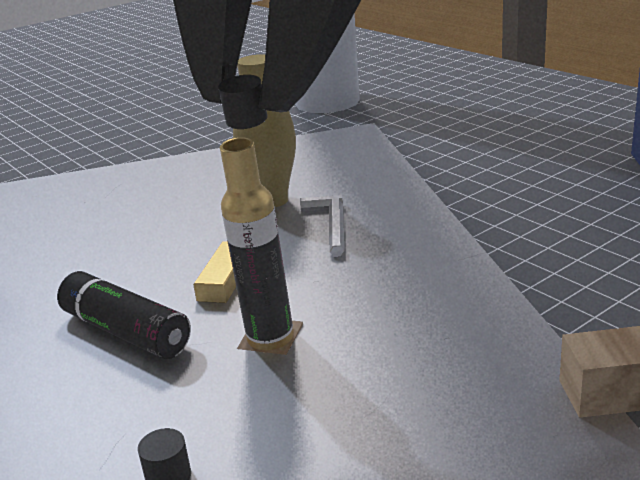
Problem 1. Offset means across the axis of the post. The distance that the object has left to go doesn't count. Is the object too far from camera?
Yes

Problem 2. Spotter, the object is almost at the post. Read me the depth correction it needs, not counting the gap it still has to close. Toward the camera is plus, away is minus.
+8 mm

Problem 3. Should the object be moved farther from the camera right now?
No

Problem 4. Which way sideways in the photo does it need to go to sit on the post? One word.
left

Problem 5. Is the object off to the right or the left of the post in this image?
The right

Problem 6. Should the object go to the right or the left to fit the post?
It should go to the left.
